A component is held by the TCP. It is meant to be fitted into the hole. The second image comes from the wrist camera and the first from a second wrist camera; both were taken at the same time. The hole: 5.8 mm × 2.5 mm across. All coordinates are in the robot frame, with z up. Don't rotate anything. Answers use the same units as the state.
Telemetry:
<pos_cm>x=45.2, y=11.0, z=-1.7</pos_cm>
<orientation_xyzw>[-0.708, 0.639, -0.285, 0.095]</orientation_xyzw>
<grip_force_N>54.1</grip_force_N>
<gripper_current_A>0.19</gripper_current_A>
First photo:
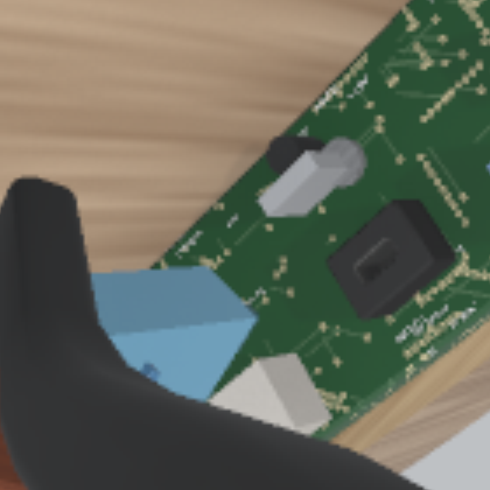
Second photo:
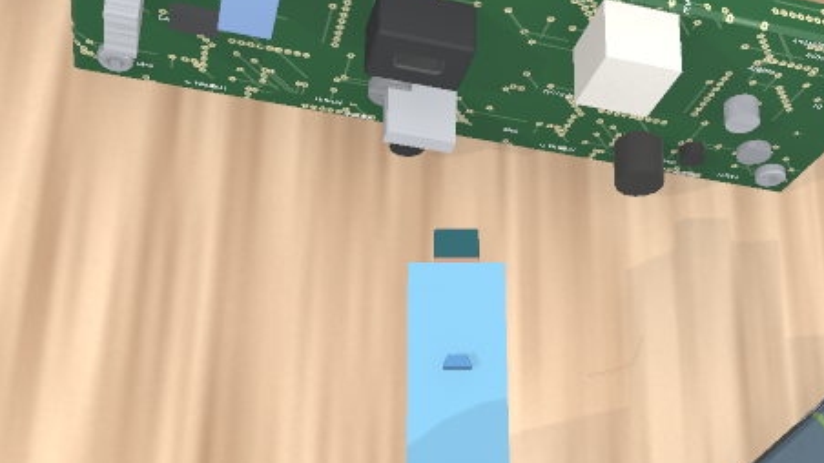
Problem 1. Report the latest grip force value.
54.1 N
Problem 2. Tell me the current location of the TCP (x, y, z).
x=45.2, y=11.0, z=-1.7
